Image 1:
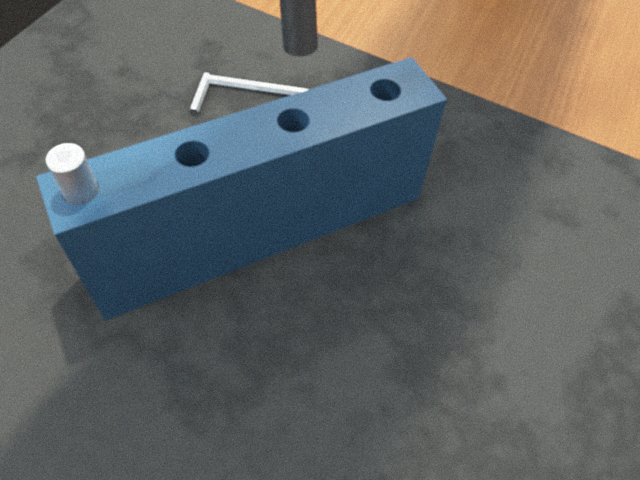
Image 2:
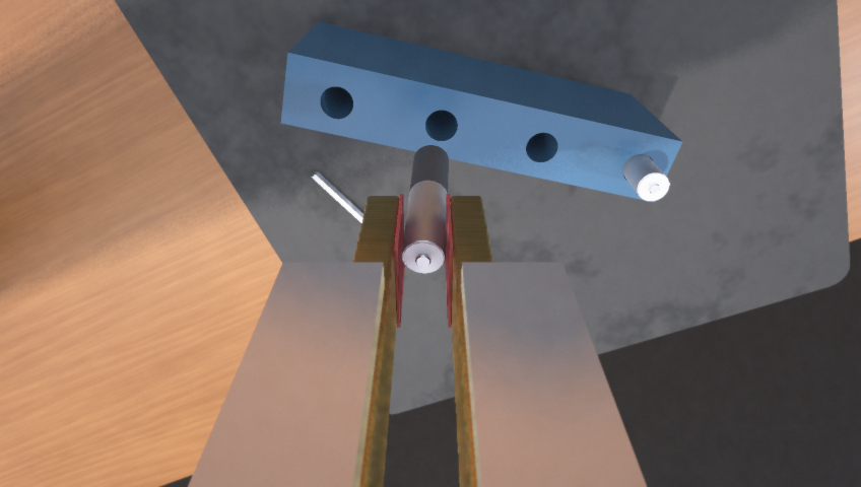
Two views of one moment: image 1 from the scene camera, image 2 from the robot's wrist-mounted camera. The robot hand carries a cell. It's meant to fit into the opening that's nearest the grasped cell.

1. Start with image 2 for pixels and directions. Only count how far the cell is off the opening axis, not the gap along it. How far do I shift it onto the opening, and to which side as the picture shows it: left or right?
3.5 mm to the right
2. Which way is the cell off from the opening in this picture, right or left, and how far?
Left, 3.5 mm
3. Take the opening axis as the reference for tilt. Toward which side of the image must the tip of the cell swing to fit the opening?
Left
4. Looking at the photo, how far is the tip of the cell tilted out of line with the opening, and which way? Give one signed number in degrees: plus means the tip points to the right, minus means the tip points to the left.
3°
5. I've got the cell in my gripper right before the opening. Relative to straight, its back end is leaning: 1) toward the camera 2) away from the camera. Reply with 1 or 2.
2
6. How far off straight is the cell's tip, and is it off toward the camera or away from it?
9°, toward the camera
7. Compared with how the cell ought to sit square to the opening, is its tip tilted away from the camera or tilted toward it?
Toward it
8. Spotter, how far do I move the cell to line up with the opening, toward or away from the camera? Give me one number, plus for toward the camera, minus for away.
+0.8 mm
